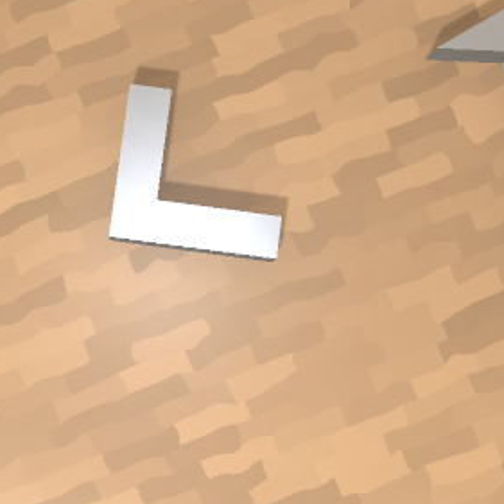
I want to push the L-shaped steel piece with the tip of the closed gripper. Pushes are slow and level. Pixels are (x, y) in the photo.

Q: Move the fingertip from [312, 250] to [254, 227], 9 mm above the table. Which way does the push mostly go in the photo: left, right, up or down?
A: left

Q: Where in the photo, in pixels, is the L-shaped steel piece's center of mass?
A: [173, 195]

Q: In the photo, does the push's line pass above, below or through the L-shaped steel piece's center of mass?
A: Through it

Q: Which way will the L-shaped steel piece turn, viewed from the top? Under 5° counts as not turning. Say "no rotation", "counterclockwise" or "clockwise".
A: no rotation
